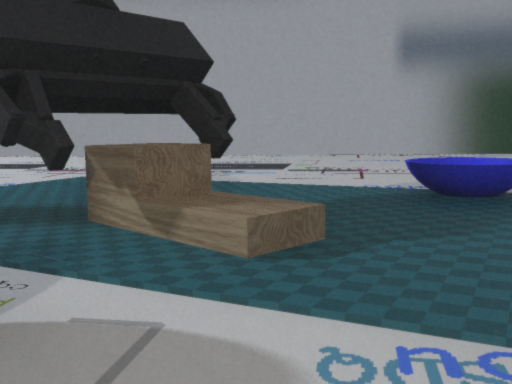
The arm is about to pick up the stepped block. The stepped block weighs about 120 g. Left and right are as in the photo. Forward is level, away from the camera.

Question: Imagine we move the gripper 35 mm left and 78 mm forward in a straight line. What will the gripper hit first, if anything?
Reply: Nothing
